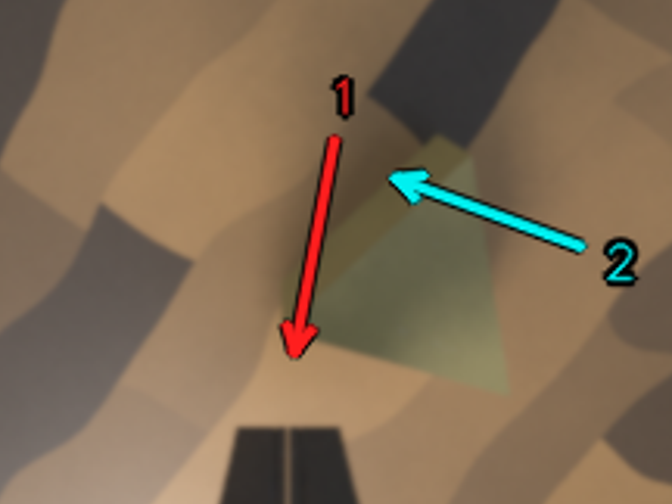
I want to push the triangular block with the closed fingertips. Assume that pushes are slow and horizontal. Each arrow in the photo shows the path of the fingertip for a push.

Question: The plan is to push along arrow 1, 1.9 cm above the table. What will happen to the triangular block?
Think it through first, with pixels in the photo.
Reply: The push goes from [334, 139] to [294, 352].
In the photo, it goes mostly down.
The center of mass is at [407, 272]. Projected to the push's height, it's at [409, 277].
The push's line passes left of the center of mass.
Pushing down, left of the center of mass, turns it counterclockwise.
Answer: It slides, and turns counterclockwise by about 30° (seen from above).
